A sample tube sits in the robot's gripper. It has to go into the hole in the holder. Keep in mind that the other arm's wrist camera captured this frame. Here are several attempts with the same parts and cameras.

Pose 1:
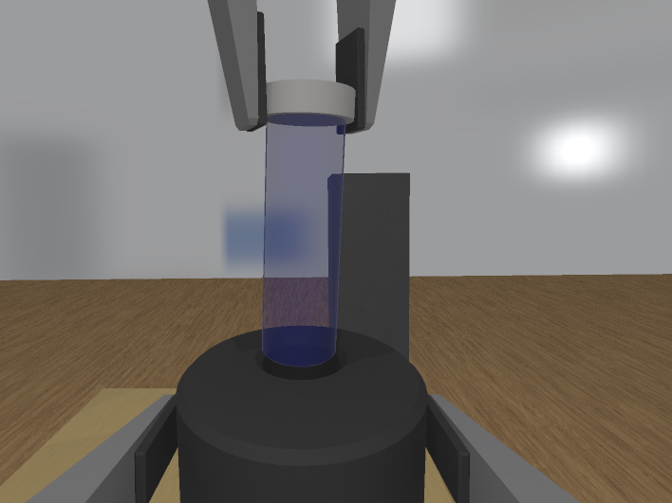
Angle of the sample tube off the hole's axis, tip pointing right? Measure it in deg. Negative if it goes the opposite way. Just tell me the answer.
-2
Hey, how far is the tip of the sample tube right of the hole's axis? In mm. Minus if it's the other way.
-0.7
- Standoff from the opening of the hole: 3.1 mm

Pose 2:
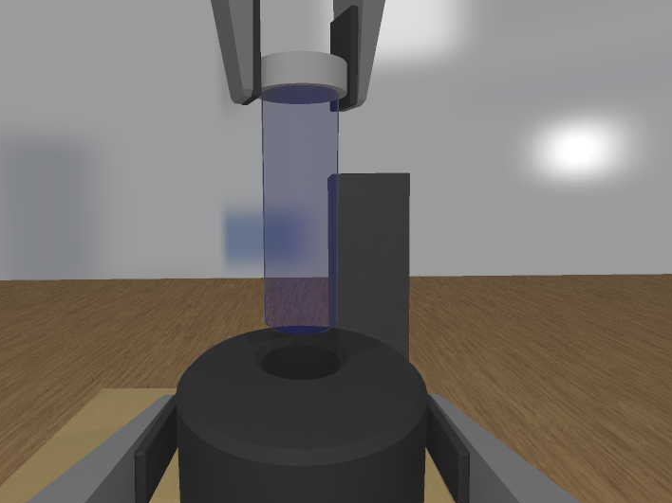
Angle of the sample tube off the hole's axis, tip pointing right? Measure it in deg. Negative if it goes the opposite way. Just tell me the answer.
0
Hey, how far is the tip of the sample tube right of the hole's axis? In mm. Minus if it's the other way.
0.0
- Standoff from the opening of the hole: 10.6 mm

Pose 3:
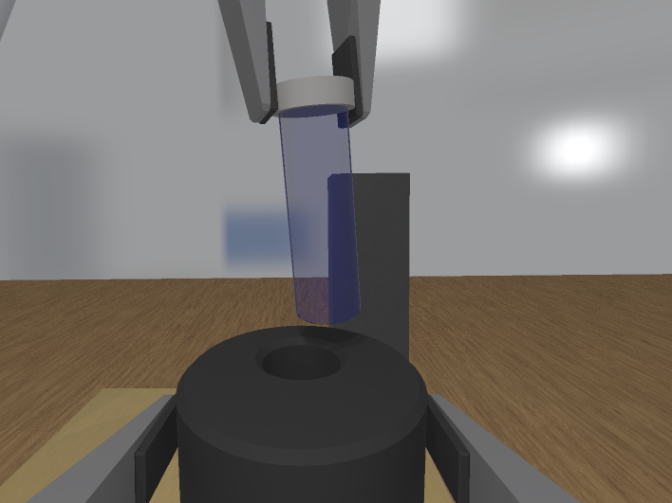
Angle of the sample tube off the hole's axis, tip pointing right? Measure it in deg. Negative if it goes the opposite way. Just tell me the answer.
4
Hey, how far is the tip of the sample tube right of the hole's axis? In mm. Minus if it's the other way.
8.8
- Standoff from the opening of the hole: 8.4 mm

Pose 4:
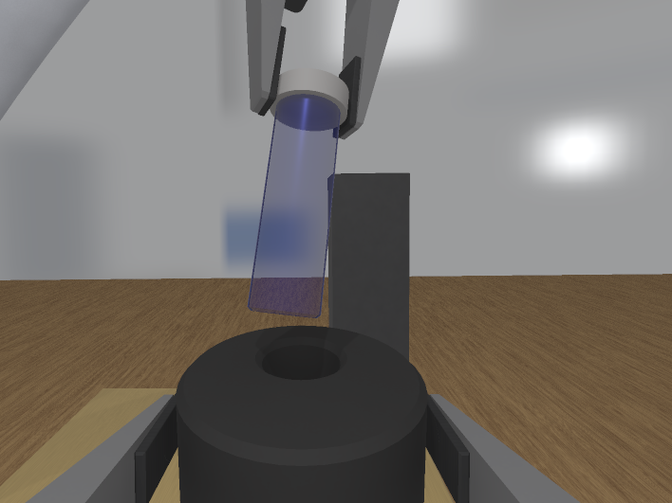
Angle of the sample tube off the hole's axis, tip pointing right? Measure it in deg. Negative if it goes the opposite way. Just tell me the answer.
-7
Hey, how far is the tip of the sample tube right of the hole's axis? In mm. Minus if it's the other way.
-5.1
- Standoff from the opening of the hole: 13.8 mm

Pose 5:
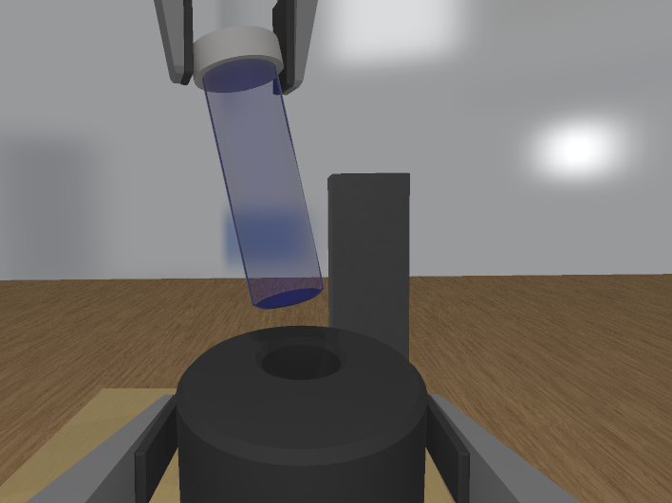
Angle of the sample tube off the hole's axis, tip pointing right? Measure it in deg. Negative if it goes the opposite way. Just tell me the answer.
12
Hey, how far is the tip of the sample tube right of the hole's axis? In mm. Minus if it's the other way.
-3.6
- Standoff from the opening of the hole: 18.6 mm

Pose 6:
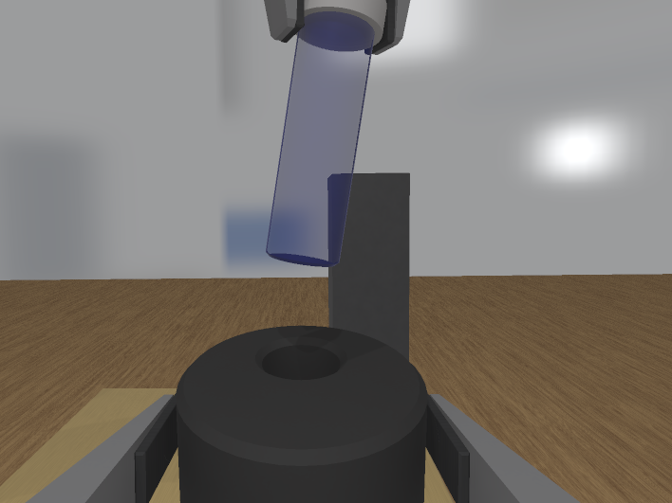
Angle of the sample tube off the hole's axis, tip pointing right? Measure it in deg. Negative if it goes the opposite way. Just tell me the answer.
-9
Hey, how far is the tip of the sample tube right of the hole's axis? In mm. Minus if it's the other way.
0.3
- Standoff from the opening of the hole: 30.0 mm

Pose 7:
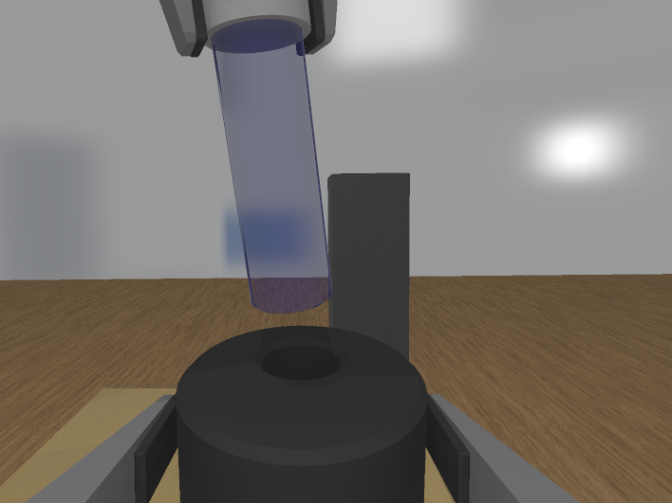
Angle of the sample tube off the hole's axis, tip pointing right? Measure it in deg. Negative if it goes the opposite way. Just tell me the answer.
7
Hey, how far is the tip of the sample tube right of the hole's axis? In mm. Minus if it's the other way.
-2.4
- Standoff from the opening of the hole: 21.6 mm

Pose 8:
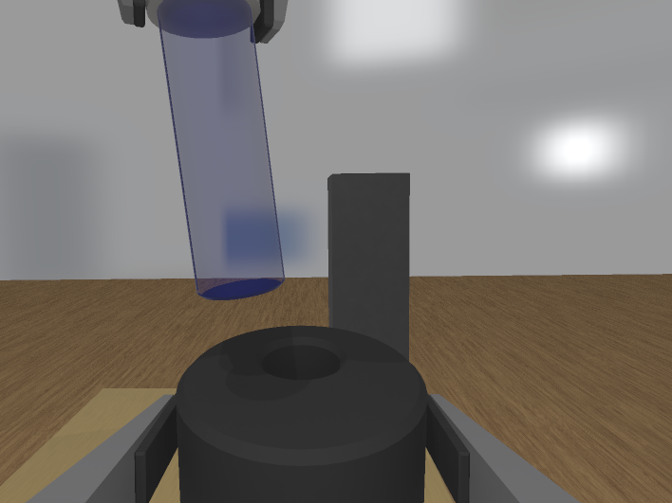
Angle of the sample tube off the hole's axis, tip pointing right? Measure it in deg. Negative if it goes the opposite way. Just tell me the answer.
6
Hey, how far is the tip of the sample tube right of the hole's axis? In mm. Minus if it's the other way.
-15.9
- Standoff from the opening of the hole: 26.4 mm
